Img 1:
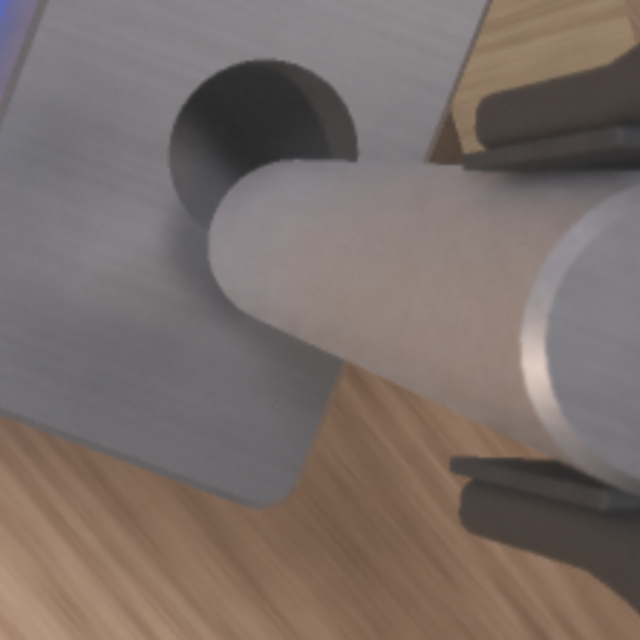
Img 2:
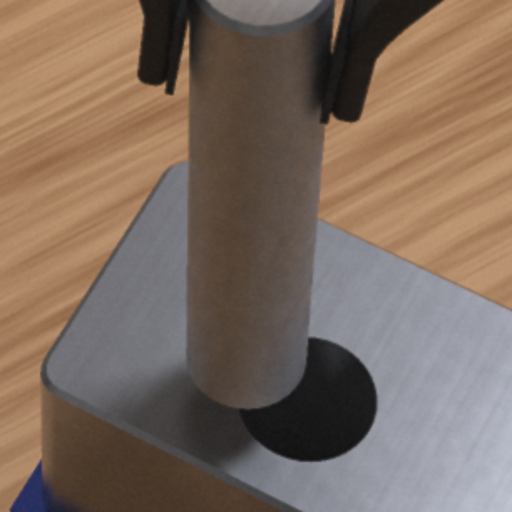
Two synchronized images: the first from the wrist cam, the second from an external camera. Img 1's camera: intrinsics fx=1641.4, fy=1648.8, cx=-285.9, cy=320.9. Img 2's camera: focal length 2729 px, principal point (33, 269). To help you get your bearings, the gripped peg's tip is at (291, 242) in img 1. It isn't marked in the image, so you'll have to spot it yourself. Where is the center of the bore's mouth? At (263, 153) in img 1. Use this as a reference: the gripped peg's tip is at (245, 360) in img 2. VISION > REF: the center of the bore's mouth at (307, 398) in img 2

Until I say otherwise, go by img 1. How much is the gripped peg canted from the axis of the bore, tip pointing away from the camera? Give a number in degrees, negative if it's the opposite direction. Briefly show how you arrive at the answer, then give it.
Tip at (291, 242)
50 mm back along its center line: (423, 274)
If it were straight, that would be at (455, 250)
The difference has a component of 31.9 px nearer to the camera
At about 11.18 px/mm, that's 31.9 / 11.18 = 2.9 mm
Its rear end leans asin(2.9 / 50) = 3° that way, so its tip points further from the camera
Answer: 3
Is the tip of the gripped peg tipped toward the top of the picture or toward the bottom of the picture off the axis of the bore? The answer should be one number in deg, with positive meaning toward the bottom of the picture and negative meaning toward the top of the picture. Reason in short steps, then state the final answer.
Tip at (291, 242)
50 mm back along its center line: (423, 274)
If it were straight, that would be at (455, 250)
The difference has a component of 22.3 px toward the bottom of the picture
At about 10.98 px/mm, that's 22.3 / 10.98 = 2.0 mm
Its rear end leans asin(2.0 / 50) = 2° that way, so its tip points toward the top of the picture
Answer: -2
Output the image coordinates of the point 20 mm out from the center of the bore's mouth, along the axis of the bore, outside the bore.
(311, 147)
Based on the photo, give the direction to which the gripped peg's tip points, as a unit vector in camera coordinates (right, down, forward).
[0.11, -0.10, 0.99]
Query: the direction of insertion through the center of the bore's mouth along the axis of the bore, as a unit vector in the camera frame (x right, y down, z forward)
[0.05, -0.06, 1.00]
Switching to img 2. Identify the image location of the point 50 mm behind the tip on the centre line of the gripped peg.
(253, 190)
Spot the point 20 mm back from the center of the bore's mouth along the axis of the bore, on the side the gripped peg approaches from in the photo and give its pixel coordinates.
(316, 343)
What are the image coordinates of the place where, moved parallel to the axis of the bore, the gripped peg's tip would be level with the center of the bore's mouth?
(241, 391)
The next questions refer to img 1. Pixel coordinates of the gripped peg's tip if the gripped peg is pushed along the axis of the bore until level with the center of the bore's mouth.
(264, 241)
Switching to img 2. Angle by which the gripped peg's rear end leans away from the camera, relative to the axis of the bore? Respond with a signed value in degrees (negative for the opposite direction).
3
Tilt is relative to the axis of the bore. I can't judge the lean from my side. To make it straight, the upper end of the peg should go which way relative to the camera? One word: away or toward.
toward
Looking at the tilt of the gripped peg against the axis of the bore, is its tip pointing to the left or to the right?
Right
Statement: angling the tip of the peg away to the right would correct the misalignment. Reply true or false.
false
